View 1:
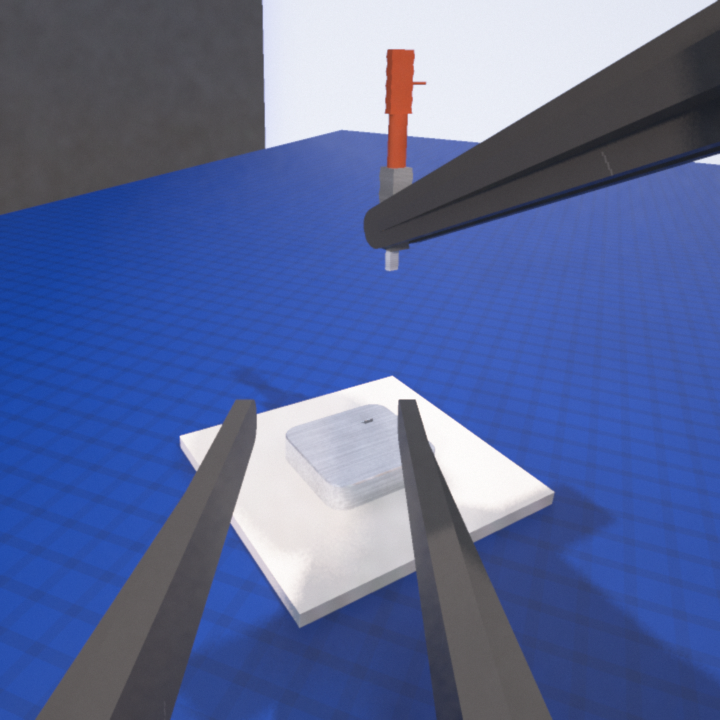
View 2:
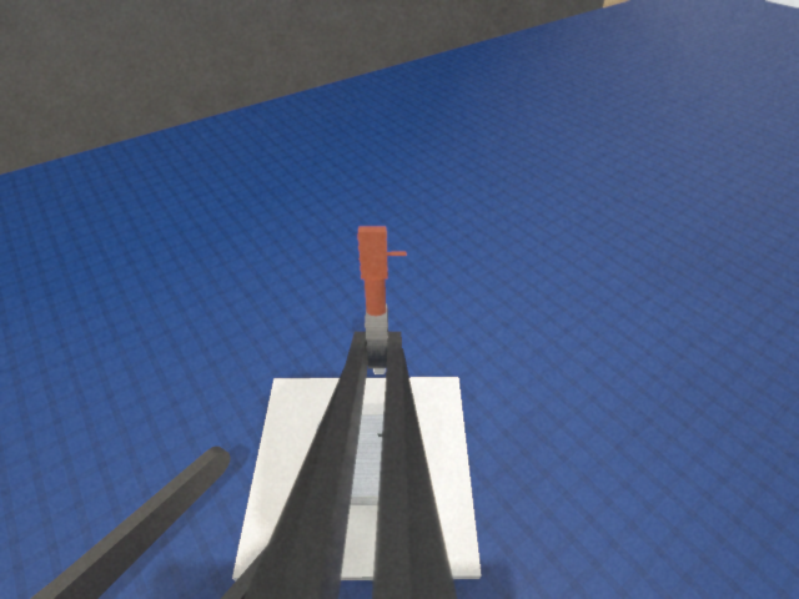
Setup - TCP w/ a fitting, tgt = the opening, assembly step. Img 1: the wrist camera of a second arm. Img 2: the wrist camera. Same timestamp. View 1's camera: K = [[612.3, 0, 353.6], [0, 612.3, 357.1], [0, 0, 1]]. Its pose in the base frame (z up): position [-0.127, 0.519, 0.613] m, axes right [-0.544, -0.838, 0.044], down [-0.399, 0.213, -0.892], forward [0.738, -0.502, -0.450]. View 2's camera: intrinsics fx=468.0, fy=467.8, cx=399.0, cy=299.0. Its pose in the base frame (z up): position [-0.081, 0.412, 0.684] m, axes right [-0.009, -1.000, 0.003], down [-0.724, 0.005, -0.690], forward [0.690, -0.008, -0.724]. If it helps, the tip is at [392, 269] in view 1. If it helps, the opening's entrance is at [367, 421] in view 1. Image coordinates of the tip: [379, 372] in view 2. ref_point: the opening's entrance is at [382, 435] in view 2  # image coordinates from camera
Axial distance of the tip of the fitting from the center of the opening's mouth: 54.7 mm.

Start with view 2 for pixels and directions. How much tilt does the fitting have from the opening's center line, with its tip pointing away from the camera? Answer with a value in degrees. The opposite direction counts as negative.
-3.0

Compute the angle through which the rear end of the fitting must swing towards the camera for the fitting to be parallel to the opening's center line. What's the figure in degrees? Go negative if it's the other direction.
3.0

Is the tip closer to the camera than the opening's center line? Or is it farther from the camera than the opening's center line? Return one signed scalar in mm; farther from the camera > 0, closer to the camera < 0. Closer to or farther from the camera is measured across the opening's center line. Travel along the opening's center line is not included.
-6.5

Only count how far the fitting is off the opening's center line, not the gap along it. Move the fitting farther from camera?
Yes
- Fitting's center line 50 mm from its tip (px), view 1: [399, 77]
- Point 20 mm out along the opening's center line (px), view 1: [371, 368]
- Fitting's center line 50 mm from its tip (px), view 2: [373, 249]
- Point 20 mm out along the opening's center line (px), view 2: [381, 410]
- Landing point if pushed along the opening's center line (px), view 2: [383, 449]
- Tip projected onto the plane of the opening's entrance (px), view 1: [380, 430]
